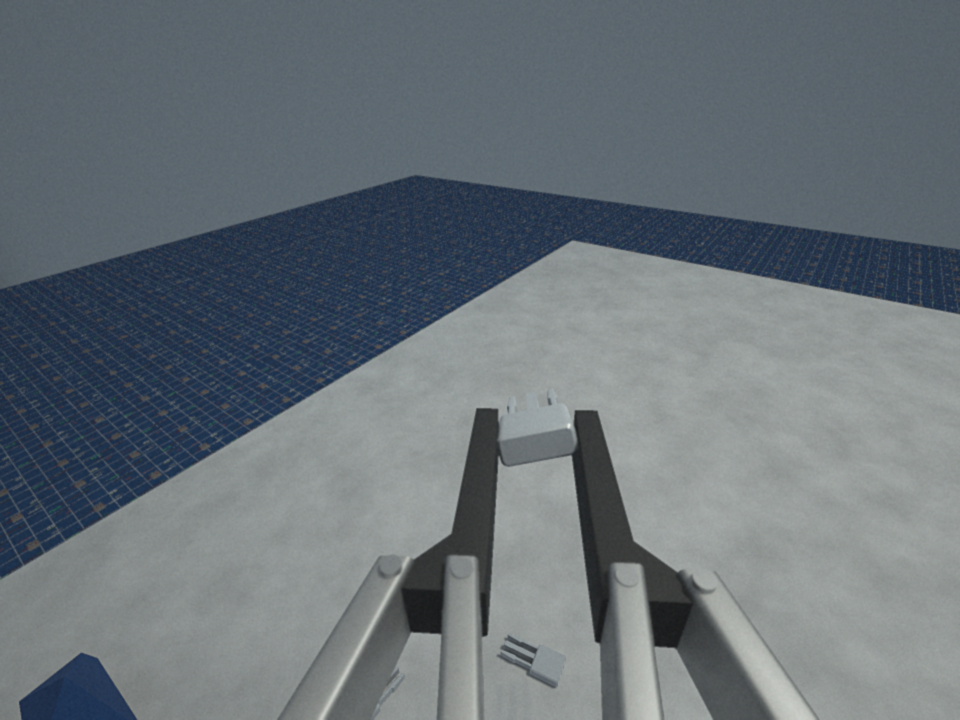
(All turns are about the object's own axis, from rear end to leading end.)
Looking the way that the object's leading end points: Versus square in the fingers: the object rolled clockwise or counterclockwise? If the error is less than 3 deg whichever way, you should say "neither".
Counterclockwise

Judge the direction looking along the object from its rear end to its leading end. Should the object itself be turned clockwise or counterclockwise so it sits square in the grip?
Clockwise

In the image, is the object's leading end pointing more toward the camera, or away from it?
Away
